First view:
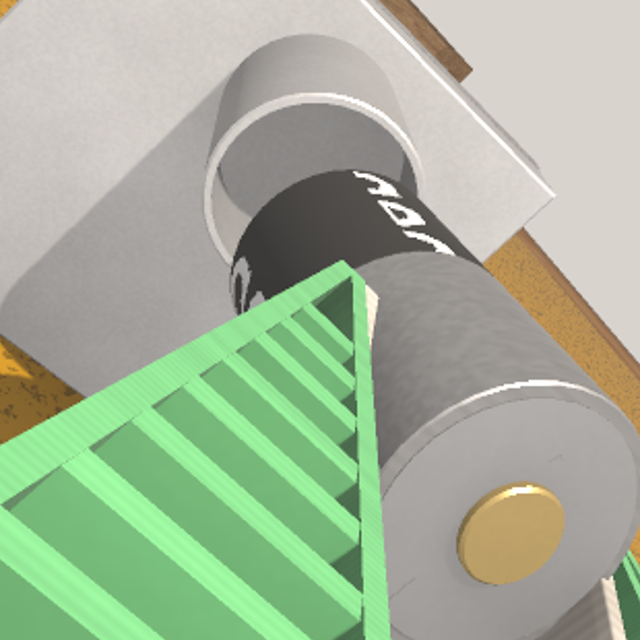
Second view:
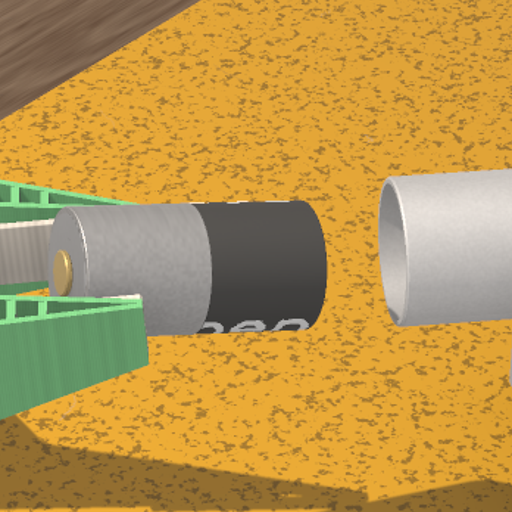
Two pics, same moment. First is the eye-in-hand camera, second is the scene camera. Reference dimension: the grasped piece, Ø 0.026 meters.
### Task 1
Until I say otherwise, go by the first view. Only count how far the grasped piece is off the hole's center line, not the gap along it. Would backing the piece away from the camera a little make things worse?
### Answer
Yes

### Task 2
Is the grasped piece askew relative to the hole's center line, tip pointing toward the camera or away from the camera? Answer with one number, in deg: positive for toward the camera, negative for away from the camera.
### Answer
2

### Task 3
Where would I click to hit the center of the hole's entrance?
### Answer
(316, 202)

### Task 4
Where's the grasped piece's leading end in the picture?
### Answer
(338, 270)

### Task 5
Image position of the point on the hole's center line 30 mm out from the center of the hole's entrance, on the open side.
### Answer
(323, 297)

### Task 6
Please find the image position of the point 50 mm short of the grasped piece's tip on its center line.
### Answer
(507, 528)

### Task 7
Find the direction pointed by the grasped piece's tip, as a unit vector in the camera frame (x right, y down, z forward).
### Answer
[-0.36, -0.34, 0.87]

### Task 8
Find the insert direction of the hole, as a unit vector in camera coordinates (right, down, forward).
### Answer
[-0.15, -0.33, 0.93]

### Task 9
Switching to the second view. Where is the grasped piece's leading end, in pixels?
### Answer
(303, 265)

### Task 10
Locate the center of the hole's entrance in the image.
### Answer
(392, 252)

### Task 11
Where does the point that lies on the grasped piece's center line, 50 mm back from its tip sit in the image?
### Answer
(66, 273)

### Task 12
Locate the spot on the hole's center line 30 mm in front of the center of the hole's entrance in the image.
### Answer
(245, 262)

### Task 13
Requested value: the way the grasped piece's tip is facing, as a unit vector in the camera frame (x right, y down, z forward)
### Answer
[0.93, -0.04, 0.36]

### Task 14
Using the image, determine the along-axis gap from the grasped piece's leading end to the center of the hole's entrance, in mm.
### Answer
19 mm

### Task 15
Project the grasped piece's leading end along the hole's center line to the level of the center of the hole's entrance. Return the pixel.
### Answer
(395, 258)

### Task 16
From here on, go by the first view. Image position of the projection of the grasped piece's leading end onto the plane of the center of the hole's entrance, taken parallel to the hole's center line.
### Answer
(332, 215)

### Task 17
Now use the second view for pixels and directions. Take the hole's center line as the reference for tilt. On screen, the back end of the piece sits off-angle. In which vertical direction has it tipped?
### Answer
Up
